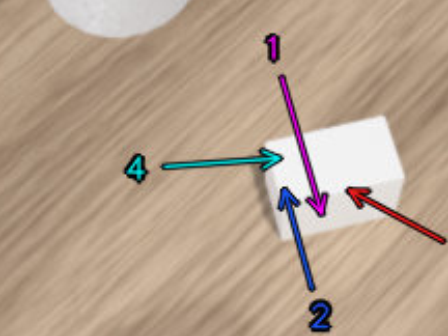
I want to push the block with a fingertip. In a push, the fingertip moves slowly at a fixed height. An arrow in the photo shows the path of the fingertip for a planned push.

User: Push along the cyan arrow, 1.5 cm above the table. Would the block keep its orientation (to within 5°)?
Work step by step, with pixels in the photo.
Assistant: The push goes from (164, 166) to (279, 158).
In the photo, it goes mostly right.
The center of mass is at (331, 179).
The push's line passes above the center of mass.
Pushing right, above the center of mass, turns it clockwise.
Answer: No
